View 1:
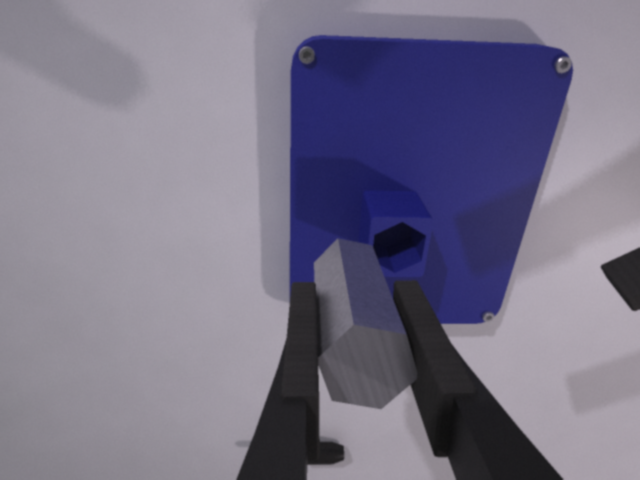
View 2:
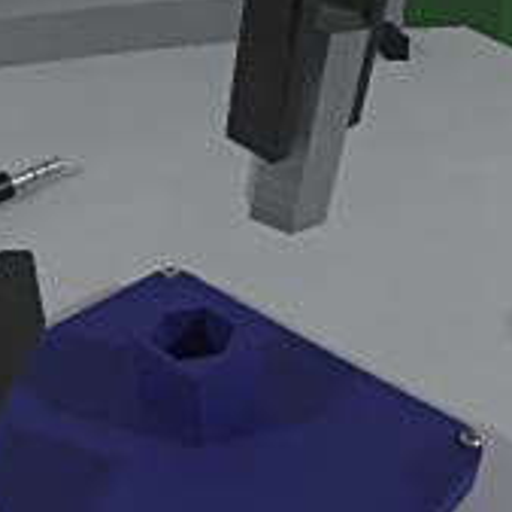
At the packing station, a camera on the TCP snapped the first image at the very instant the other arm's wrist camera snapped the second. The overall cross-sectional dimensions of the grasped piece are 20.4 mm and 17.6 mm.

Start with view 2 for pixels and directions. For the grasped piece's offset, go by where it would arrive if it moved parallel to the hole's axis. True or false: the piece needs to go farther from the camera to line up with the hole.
False
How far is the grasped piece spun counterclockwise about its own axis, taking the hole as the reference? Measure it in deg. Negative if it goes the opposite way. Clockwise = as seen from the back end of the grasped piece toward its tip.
19
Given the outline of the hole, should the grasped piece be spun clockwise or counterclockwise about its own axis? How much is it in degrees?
19° clockwise
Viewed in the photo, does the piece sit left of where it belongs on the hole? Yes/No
No
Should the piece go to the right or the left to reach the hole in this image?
The left
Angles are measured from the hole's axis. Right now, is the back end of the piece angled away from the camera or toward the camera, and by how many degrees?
Toward the camera, 6 degrees
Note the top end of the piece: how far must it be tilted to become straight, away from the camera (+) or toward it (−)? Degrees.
6°
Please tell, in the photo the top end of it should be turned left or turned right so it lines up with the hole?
left
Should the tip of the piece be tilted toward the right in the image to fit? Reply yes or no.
yes
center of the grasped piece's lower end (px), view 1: (347, 269)
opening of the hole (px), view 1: (398, 248)
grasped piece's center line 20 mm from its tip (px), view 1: (354, 301)
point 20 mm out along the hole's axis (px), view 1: (410, 279)
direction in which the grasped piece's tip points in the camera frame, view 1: [-0.02, -0.34, 0.94]
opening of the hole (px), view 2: (192, 332)
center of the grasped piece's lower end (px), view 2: (284, 208)
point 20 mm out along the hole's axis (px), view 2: (187, 264)
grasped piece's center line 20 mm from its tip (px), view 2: (299, 133)
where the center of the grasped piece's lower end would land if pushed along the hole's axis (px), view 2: (283, 309)
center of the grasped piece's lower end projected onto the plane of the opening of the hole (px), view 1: (339, 223)
